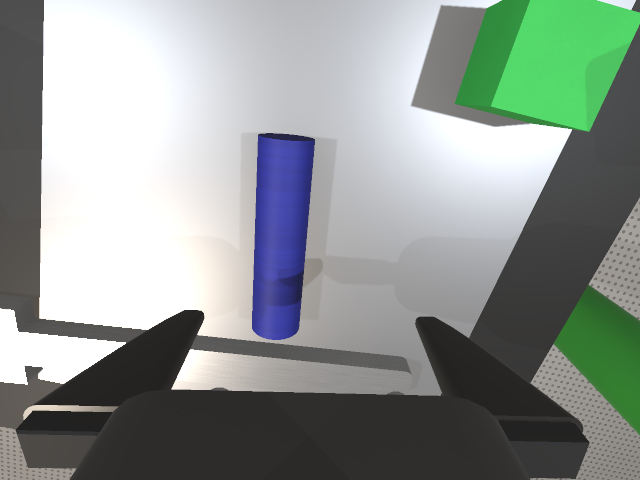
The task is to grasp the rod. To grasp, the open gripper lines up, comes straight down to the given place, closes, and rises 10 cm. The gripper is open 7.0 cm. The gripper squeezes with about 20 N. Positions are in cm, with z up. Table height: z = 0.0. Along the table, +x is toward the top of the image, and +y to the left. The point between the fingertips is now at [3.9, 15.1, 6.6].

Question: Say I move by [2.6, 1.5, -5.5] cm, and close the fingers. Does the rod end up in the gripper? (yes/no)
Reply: yes

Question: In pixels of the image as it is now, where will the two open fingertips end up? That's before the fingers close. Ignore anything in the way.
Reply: [198, 196] and [356, 202]

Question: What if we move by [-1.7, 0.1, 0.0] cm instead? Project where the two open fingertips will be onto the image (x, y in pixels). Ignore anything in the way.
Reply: [205, 358] and [406, 363]

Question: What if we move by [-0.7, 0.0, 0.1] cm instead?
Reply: [205, 335] and [414, 341]

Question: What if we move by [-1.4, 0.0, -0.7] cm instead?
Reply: [213, 338] and [407, 343]

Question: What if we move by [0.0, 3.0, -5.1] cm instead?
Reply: [169, 254] and [323, 259]
